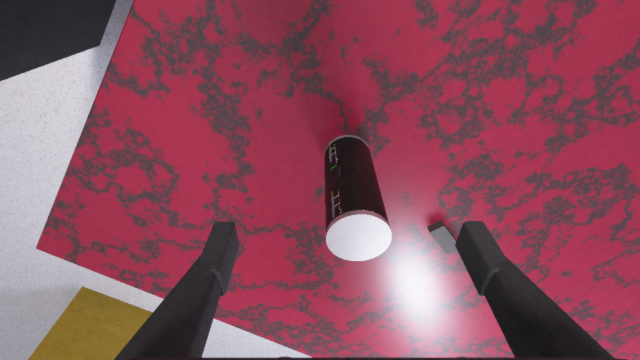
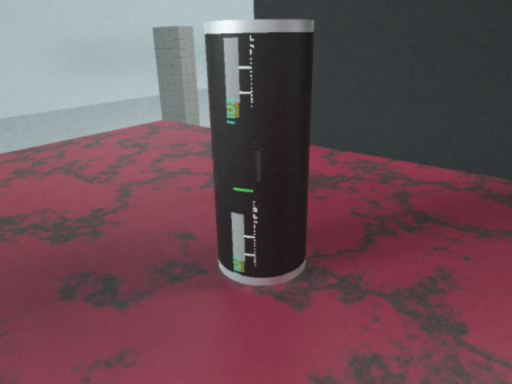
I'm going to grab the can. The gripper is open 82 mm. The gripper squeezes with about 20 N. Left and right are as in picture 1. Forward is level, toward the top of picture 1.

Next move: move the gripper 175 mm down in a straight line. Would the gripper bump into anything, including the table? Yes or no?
No
